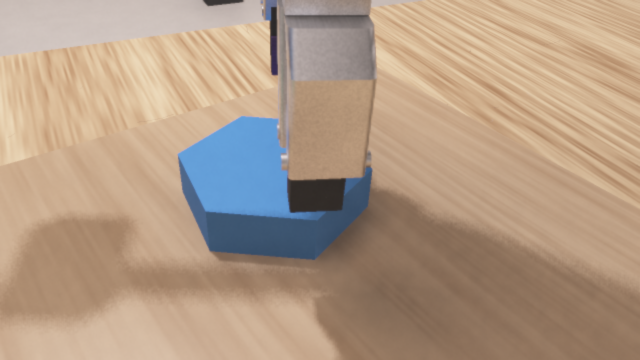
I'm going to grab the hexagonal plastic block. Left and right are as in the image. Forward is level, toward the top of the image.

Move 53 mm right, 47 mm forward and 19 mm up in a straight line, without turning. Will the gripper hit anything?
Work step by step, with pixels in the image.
Path of the gripper's tip: (299, 123) to (426, 35)
Height above the table: 38 mm to 57 mm
Nothing is in the way.
Answer: No
